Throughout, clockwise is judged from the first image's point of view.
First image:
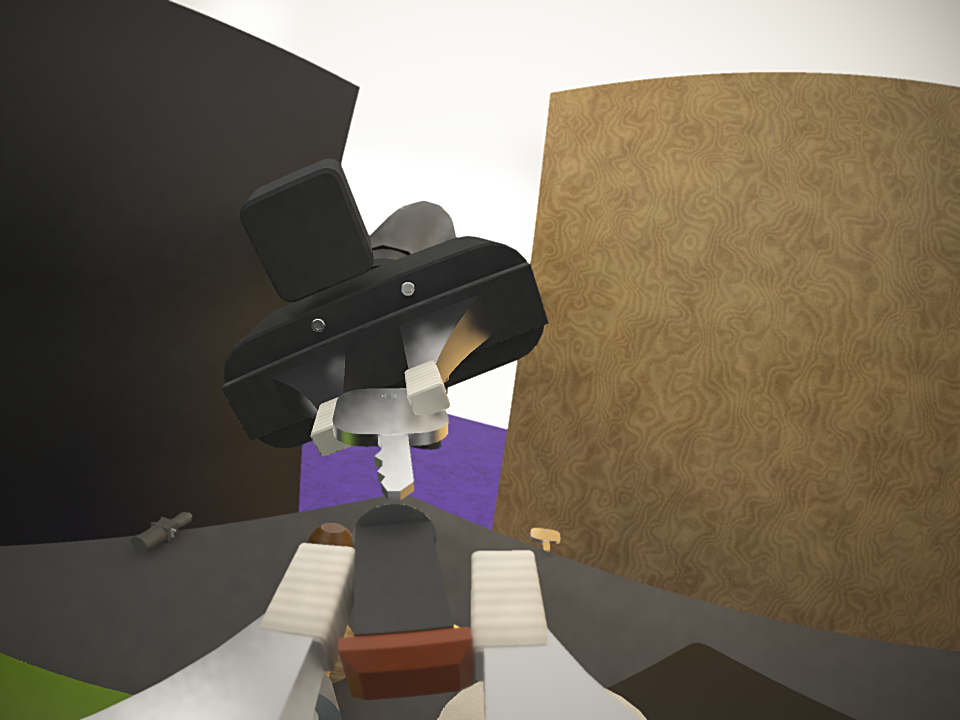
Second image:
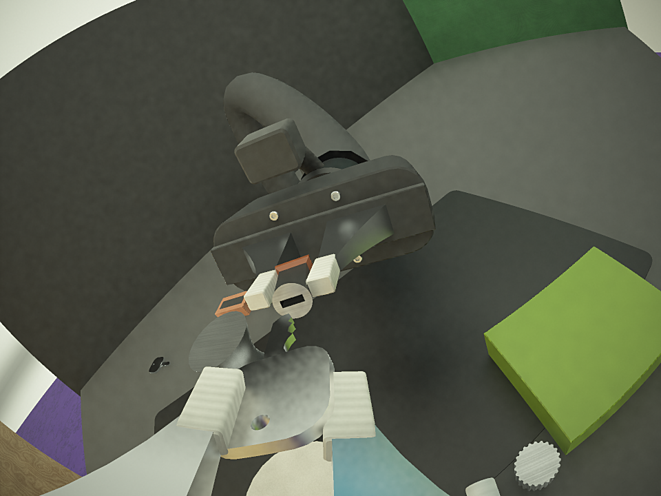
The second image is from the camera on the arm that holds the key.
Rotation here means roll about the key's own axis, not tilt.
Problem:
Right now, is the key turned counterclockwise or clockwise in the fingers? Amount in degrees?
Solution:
22° clockwise
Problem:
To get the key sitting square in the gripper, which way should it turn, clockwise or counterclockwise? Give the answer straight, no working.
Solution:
Counterclockwise
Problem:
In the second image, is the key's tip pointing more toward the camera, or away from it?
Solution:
Away
